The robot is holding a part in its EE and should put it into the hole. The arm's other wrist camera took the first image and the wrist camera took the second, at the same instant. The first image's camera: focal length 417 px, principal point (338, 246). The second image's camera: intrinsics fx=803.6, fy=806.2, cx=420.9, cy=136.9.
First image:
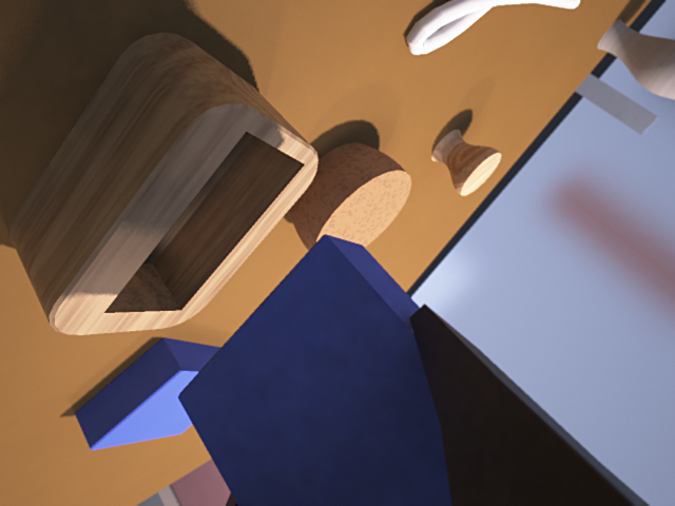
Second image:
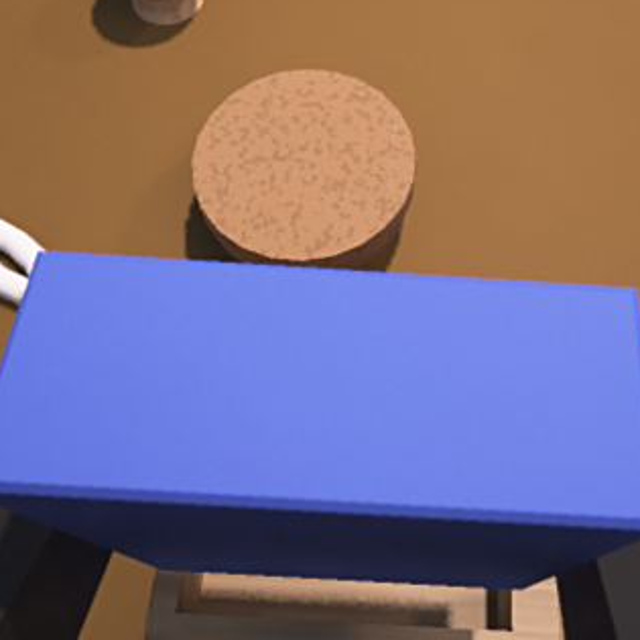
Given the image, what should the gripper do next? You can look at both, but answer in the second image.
It's lined up and straight, so guide it straight in.
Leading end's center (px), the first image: (270, 317)
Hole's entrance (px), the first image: (208, 235)
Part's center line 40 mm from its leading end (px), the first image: (371, 455)
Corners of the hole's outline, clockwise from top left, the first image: (246, 131), (305, 164), (181, 310), (103, 313)
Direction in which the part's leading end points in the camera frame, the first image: [-0.61, -0.69, 0.38]
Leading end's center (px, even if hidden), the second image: (348, 509)
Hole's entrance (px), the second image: (351, 541)
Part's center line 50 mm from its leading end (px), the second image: (337, 442)
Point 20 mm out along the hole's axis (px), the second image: (348, 527)
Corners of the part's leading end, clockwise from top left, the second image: (193, 438), (513, 457), (515, 585), (168, 565)
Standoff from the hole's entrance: 30.1 mm
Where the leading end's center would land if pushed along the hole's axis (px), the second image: (352, 532)
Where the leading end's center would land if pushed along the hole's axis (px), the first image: (212, 236)

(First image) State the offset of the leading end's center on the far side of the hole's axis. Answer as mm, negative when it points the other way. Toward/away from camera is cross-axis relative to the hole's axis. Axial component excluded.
1.4

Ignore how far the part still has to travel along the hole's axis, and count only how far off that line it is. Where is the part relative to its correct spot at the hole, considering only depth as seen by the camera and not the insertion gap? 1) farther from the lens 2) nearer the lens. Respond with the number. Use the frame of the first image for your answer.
1
